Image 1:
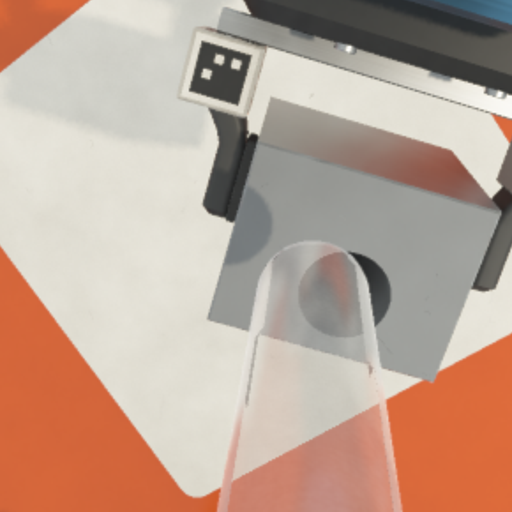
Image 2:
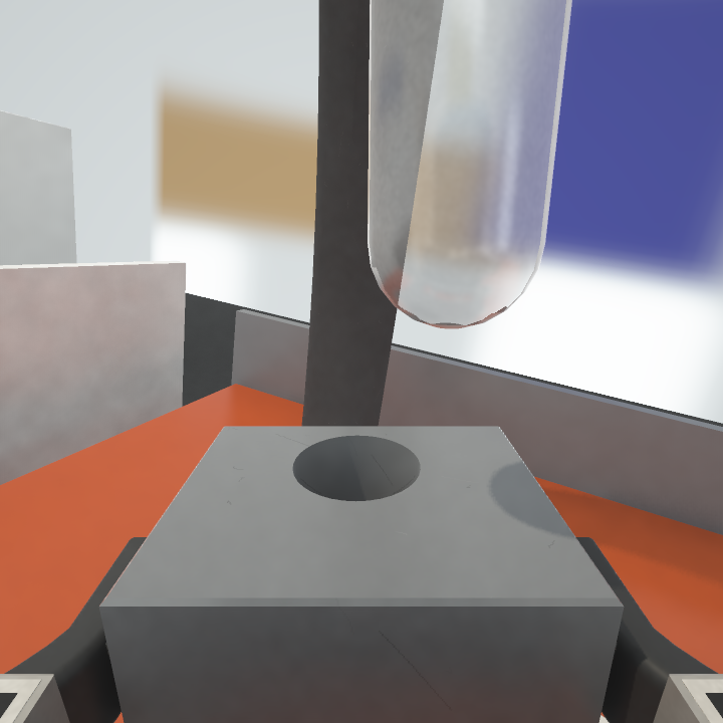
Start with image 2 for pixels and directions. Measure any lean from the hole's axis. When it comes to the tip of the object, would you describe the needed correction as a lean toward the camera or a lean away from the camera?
Away
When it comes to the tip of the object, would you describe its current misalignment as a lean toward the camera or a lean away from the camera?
Toward
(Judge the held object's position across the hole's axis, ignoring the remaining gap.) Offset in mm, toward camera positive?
12 mm
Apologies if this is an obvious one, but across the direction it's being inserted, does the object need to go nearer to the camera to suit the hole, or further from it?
further
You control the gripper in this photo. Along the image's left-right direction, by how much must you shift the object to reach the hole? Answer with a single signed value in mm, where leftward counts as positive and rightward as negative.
+13 mm
